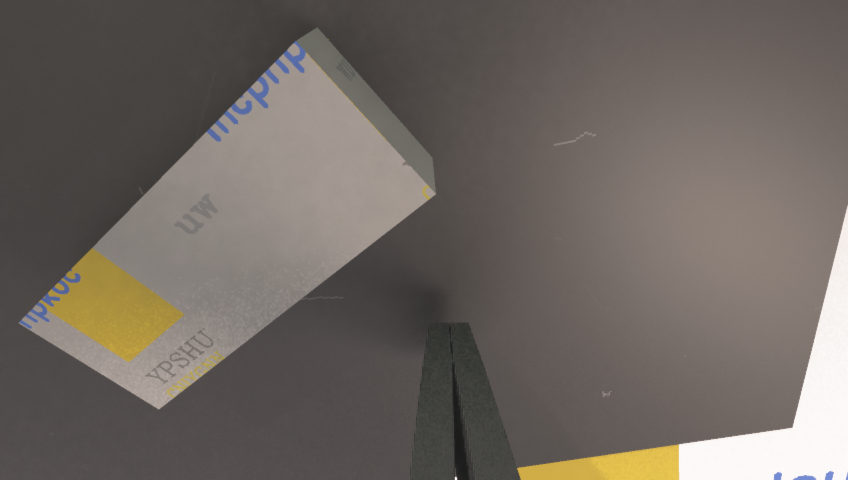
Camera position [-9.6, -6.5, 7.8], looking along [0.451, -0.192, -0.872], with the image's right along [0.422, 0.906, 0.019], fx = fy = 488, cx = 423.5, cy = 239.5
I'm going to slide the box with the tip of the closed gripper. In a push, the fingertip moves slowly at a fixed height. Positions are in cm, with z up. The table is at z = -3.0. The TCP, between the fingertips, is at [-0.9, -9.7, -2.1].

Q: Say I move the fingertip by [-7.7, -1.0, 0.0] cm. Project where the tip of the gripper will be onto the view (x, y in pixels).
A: [252, 113]

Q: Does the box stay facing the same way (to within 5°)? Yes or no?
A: No

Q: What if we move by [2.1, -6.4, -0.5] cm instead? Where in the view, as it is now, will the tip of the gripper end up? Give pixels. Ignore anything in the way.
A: [290, 454]

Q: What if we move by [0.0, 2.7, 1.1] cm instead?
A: [551, 348]

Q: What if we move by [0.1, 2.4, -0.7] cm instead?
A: [528, 310]

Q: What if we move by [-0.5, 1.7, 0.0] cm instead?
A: [498, 319]

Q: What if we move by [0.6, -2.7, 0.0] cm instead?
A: [369, 398]
